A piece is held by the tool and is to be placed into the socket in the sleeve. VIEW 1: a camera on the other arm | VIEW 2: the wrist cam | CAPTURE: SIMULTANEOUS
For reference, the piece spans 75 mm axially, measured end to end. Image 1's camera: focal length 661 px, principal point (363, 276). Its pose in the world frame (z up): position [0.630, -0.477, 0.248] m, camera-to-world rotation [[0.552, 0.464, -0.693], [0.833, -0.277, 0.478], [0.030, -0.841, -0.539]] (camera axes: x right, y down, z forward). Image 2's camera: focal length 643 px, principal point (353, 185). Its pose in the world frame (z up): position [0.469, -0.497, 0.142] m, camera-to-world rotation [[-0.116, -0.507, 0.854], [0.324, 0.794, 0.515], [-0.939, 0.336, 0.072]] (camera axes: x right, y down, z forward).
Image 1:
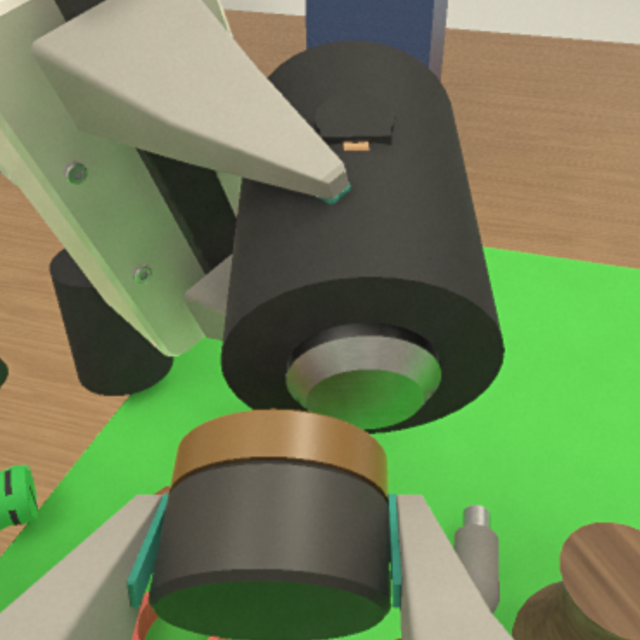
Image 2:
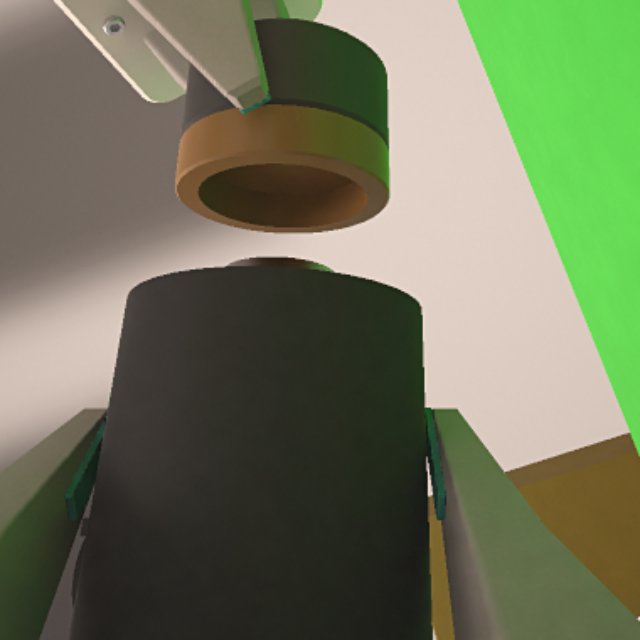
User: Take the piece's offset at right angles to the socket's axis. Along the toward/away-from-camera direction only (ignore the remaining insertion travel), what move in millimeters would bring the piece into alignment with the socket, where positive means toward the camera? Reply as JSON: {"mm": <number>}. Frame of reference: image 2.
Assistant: {"mm": 14}
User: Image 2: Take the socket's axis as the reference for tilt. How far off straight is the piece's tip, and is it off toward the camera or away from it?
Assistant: 2°, away from the camera
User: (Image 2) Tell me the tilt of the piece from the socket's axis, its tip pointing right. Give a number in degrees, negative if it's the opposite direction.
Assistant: 1
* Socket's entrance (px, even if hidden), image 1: (283, 460)
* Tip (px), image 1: (365, 401)
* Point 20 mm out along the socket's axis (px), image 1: (292, 361)
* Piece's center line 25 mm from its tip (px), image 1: (359, 289)
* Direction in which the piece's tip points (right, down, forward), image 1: [0.04, 0.76, -0.65]
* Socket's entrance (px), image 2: (283, 199)
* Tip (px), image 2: (280, 275)
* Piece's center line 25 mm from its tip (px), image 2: (270, 422)
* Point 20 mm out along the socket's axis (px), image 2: (277, 320)
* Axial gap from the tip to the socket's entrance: 9 mm
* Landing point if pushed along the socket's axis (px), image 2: (282, 228)
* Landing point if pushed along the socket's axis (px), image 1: (365, 449)
